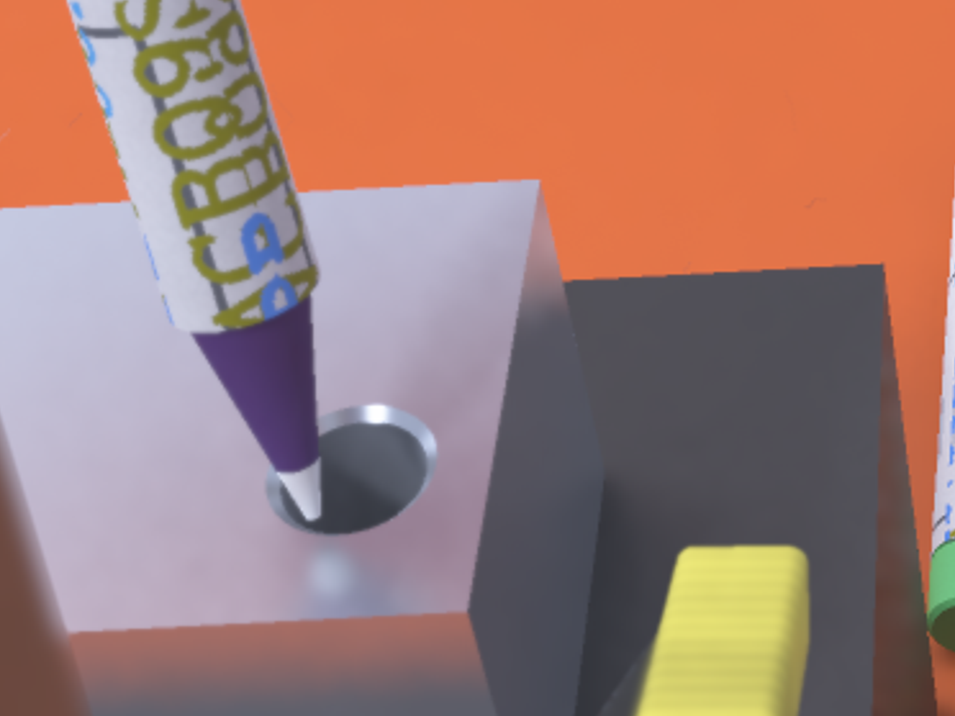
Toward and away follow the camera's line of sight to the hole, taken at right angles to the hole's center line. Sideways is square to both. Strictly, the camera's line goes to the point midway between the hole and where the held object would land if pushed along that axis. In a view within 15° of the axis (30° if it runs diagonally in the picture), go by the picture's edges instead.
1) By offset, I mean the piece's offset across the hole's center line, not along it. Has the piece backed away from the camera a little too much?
No
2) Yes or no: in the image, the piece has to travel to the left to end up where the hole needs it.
No
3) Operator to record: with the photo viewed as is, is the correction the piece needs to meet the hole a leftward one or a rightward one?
Rightward
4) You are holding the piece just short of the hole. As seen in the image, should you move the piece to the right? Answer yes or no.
Yes
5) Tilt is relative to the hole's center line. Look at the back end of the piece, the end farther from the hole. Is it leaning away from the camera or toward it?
Away
